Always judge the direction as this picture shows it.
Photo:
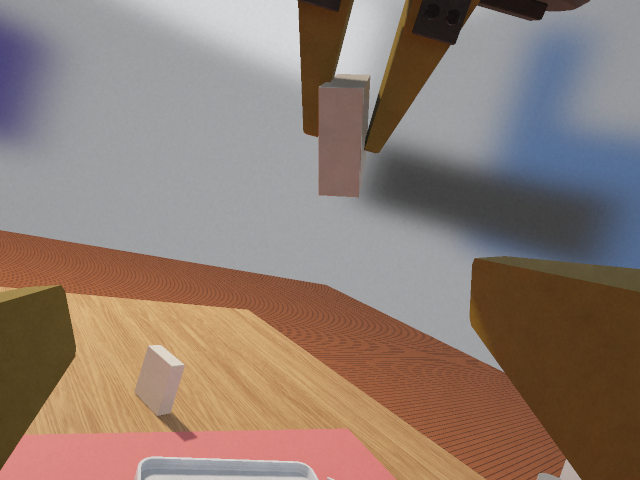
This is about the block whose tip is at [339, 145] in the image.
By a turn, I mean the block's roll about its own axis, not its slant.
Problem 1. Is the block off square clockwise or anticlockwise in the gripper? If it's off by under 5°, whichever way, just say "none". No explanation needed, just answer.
Anticlockwise

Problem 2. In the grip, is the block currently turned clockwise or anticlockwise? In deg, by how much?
14° anticlockwise
